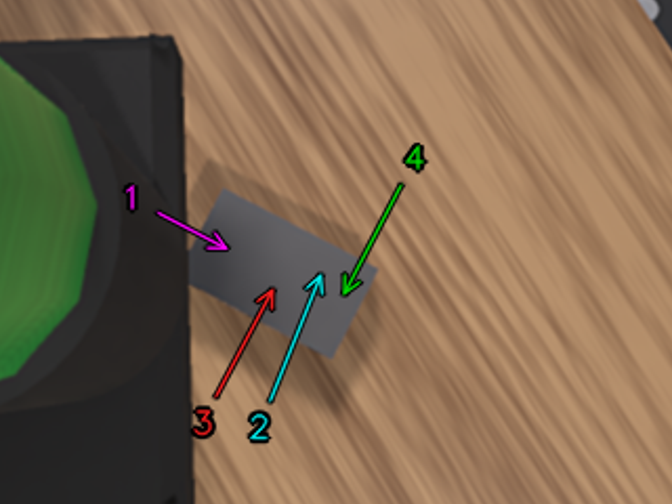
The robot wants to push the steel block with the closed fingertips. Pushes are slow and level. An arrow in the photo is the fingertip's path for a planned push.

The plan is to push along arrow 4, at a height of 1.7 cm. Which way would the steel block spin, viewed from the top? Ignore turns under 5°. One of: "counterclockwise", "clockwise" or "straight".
clockwise
